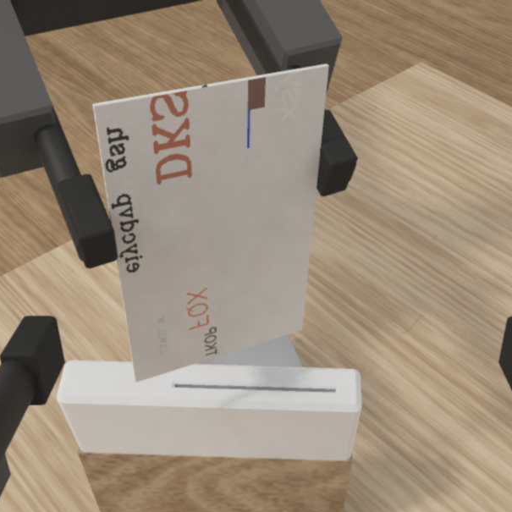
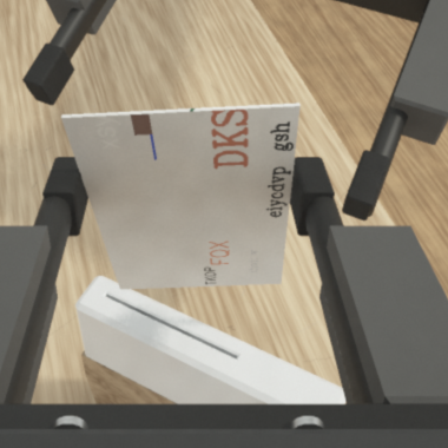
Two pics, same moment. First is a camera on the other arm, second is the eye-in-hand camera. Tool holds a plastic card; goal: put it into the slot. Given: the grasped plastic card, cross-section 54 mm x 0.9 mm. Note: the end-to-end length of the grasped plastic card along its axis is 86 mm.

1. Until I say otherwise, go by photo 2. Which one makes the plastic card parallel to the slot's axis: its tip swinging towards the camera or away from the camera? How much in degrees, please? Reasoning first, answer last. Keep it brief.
Tip at [200, 285]
50 mm back along its center line: [190, 200]
If it were straight, that would be at [206, 184]
The difference has a component of 15.9 px towards the camera
At about 2.7 px/mm, that's 15.9 / 2.7 = 5.9 mm
Its back end leans asin(5.9 / 50) = 7° that way, so its tip points away from the camera
So: 7 degrees towards
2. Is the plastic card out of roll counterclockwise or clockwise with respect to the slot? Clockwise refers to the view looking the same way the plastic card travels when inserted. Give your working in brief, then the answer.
Across its tip, its midline runs from [124, 288] to [276, 283]
Matched to the slot, that would run from [134, 257] to [271, 316]
So it's rolled about 27° counterclockwise
So: counterclockwise
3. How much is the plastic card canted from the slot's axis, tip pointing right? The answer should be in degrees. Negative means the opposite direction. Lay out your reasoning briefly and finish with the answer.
Tip at [200, 285]
50 mm back along its center line: [190, 200]
If it were straight, that would be at [206, 184]
The difference has a component of 16.1 px left
At about 3.64 px/mm, that's 16.1 / 3.64 = 4.4 mm
Its back end leans asin(4.4 / 50) = 5° that way, so its tip points right
So: 5
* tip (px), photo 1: [222, 354]
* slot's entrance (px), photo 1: [255, 387]
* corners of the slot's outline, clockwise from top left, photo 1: [177, 382], [333, 387], [333, 391], [176, 386]
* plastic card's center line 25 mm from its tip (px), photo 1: [221, 293]
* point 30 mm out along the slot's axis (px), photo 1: [253, 334]
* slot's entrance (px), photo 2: [169, 324]
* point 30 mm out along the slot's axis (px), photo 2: [168, 276]
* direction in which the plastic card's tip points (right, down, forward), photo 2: [0.07, 0.61, 0.79]
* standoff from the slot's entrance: 25.5 mm
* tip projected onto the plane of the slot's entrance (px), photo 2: [197, 325]
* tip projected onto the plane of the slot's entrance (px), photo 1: [226, 397]
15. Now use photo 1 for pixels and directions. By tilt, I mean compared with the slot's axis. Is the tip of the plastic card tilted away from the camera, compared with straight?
No
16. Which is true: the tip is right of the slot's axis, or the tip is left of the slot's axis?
left
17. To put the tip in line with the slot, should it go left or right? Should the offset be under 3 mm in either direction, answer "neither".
right
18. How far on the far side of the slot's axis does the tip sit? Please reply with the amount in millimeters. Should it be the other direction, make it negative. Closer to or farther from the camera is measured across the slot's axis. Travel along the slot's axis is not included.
-3.5
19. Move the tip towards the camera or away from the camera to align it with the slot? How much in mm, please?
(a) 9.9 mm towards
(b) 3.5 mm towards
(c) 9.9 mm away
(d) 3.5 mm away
d
